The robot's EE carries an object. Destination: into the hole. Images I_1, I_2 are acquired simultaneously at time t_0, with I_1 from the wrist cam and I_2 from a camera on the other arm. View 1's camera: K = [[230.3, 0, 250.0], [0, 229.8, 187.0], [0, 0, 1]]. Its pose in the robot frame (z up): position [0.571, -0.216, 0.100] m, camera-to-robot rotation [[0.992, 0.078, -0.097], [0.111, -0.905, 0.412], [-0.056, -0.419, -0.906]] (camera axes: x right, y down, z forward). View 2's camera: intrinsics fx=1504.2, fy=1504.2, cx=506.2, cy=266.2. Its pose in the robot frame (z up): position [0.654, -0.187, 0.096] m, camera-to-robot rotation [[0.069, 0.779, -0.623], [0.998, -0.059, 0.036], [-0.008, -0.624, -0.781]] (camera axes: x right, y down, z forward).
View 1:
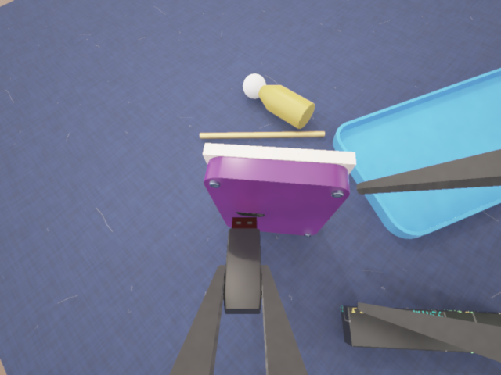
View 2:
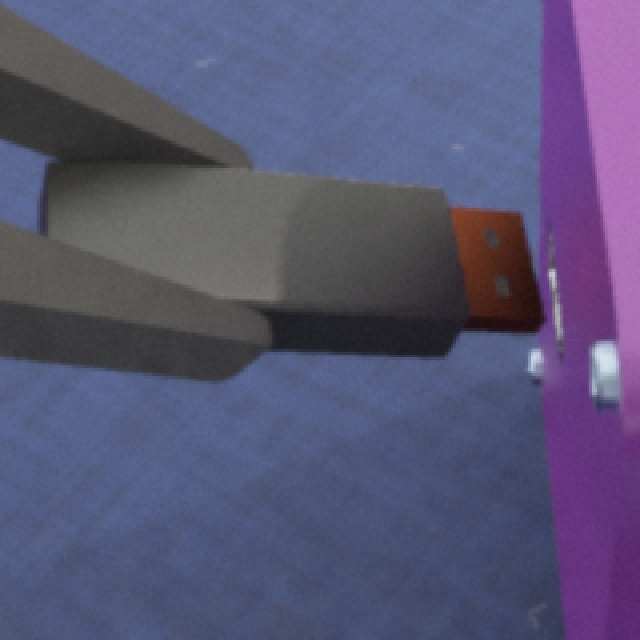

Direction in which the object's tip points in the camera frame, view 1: [0.00, -0.71, 0.71]
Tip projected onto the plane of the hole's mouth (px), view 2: (552, 276)
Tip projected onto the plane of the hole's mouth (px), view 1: (245, 214)
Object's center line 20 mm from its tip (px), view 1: (243, 250)
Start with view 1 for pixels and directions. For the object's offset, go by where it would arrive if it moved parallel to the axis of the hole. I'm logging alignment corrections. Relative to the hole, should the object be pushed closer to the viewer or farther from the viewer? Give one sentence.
It should be pushed closer to the viewer.
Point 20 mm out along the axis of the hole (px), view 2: (360, 305)
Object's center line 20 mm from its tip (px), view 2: (343, 265)
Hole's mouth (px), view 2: (555, 293)
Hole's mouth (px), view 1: (250, 214)
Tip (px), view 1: (244, 219)
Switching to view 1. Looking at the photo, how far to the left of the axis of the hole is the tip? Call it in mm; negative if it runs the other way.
3.1
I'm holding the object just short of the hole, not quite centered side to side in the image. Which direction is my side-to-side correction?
Rightward.
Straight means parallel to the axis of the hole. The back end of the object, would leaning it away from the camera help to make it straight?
Yes
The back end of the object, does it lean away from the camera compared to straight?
No
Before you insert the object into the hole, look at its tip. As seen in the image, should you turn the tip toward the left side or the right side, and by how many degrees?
The right side, 5 degrees
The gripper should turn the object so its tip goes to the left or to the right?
So the tip goes to the right.
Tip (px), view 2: (527, 277)
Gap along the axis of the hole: 2.6 mm
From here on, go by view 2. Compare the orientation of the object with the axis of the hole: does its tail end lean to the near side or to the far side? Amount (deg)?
21° to the near side
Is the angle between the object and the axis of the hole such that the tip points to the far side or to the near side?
Far side
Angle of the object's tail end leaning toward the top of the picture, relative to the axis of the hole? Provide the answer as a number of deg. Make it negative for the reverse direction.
7
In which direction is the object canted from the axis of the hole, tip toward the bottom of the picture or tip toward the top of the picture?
Down
